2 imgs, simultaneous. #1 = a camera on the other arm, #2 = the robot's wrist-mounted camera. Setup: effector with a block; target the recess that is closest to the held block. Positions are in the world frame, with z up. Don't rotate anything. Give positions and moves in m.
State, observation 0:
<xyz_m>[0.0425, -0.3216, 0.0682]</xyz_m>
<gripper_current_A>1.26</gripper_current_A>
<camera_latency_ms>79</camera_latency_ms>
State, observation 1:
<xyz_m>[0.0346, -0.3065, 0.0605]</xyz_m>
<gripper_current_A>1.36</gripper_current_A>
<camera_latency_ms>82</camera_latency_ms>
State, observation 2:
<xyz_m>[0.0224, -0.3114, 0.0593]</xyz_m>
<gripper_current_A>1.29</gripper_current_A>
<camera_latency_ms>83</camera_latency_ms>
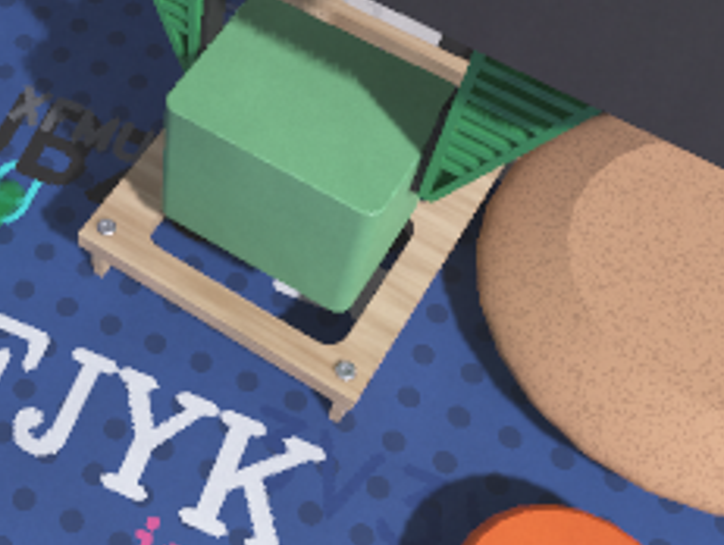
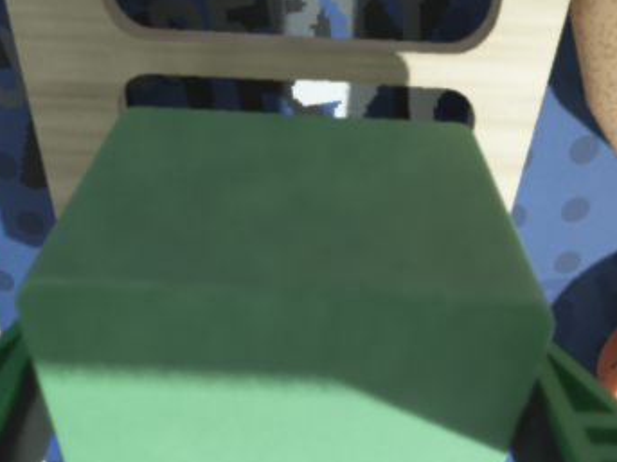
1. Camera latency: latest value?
83 ms

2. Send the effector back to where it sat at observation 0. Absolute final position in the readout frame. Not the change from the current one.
[0.0425, -0.3216, 0.0682]

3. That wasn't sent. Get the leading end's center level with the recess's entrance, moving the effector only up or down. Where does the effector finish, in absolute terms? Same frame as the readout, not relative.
[0.0224, -0.3114, 0.0481]
